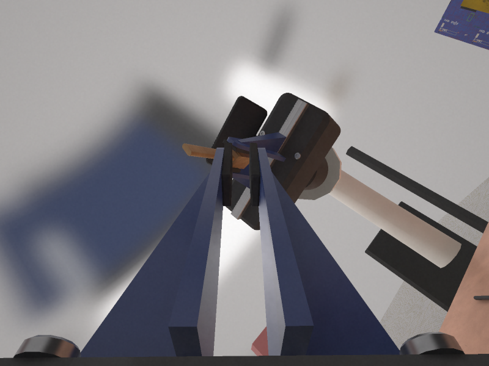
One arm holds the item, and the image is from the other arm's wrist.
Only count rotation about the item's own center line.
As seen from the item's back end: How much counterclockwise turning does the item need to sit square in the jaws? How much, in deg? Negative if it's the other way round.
-15

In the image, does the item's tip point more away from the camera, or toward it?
toward
